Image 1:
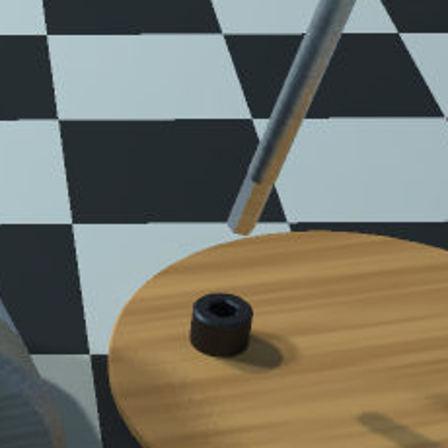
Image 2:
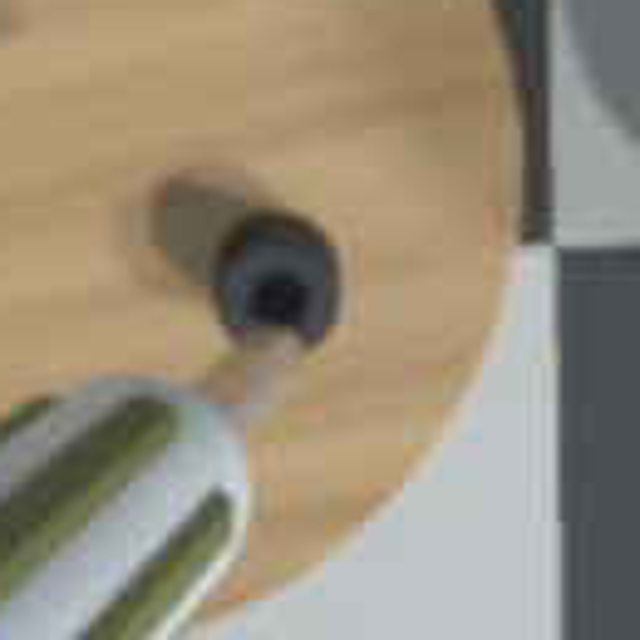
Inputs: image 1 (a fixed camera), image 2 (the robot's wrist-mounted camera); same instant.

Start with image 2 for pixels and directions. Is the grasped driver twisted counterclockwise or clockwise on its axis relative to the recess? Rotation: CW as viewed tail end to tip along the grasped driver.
clockwise

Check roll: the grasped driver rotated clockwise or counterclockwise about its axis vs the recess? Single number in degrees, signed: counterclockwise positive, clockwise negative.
-18

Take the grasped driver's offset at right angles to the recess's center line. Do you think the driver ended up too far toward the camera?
Yes

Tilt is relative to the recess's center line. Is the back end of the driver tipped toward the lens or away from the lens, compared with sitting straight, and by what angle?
Toward the lens, 14°

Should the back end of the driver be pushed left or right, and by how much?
Right, 9°
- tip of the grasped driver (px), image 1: (239, 226)
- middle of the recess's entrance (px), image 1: (223, 308)
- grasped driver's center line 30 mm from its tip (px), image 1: (312, 57)
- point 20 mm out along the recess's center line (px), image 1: (239, 187)
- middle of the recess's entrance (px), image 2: (277, 301)
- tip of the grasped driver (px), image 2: (273, 354)
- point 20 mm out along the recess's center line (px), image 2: (278, 424)
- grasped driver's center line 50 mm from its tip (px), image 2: (111, 508)
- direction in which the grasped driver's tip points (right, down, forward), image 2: [0.24, -0.06, 0.97]
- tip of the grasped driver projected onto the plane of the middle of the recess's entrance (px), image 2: (272, 263)
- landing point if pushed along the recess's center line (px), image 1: (227, 319)

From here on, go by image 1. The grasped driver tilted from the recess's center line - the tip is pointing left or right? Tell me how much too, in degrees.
left, 11 degrees

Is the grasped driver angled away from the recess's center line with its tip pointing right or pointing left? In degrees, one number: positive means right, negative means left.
-11
